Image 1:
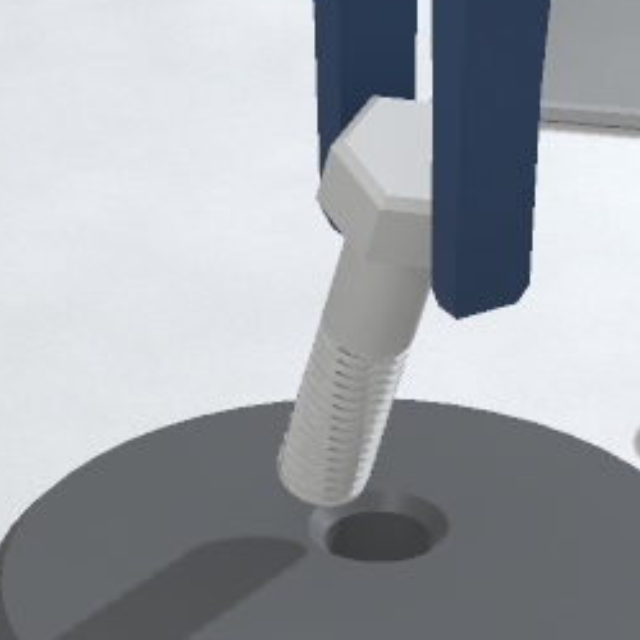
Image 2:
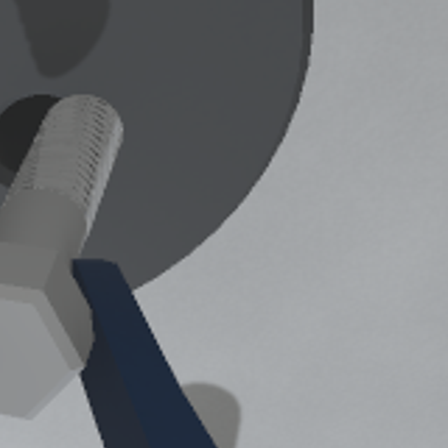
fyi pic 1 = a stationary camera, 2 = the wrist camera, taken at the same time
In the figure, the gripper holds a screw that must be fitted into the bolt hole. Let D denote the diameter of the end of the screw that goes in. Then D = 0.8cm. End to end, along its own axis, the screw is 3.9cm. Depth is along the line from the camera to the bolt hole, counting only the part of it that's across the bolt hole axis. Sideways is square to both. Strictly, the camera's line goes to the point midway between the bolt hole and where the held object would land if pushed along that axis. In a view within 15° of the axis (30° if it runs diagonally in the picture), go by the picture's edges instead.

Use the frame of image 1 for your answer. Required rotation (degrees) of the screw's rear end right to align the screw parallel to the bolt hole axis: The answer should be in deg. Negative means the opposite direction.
-12

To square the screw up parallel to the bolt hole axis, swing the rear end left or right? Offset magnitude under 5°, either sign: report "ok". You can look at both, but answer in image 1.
left

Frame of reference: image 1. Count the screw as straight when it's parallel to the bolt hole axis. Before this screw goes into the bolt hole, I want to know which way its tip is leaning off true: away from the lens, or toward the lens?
Away from the lens

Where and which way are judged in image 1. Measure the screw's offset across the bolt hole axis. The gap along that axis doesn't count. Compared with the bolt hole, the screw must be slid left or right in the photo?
Right

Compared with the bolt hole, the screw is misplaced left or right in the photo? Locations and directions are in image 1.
Left
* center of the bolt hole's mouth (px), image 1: (378, 525)
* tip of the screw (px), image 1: (320, 473)
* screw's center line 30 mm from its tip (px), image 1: (397, 232)
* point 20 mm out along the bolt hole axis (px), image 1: (378, 320)
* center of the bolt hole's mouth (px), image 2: (38, 141)
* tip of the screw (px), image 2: (83, 129)
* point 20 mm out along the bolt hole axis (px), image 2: (79, 244)
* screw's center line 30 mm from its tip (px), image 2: (14, 291)
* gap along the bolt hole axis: 4.9 mm
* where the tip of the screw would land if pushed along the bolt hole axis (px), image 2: (72, 107)
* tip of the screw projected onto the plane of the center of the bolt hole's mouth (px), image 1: (321, 522)

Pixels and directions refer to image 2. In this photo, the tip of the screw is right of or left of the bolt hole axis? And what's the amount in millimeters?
right, 4.5 mm
